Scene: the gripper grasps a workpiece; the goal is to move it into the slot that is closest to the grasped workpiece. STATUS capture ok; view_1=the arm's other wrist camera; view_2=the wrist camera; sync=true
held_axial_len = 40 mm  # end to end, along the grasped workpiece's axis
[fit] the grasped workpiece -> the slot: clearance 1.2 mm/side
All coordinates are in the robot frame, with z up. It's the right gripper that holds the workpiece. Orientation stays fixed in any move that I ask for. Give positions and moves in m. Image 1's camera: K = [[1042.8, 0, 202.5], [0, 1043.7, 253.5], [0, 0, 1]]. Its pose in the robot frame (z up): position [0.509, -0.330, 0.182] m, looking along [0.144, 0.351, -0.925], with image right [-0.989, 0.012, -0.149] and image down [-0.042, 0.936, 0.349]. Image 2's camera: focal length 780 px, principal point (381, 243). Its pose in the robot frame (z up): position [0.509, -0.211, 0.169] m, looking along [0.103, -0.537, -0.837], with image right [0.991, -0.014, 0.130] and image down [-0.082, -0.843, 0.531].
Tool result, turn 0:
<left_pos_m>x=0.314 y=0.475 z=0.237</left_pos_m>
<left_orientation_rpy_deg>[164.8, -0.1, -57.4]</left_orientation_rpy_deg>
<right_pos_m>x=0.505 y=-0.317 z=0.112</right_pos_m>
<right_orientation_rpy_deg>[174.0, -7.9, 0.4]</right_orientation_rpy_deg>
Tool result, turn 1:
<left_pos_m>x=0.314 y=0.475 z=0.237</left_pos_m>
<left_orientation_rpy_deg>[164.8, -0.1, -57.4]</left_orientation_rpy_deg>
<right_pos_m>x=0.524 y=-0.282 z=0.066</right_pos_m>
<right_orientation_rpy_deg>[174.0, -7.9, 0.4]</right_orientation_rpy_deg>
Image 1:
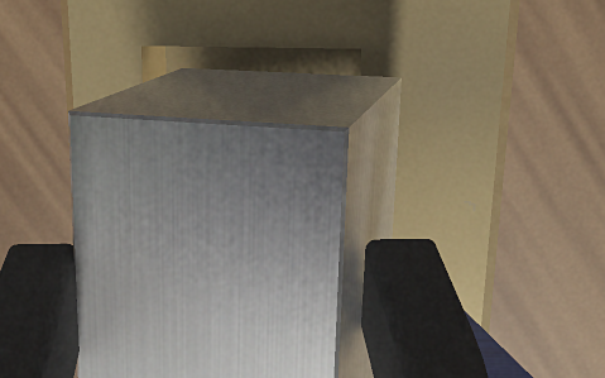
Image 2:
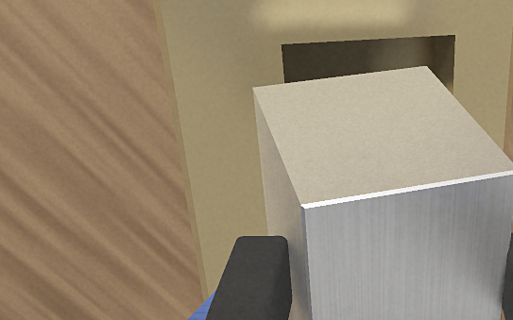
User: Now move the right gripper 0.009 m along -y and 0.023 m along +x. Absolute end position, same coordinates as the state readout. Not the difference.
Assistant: x=0.547 y=-0.291 z=0.066
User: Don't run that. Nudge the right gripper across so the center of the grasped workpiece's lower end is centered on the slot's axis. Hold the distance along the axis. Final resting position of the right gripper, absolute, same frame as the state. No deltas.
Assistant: x=0.531 y=-0.282 z=0.066
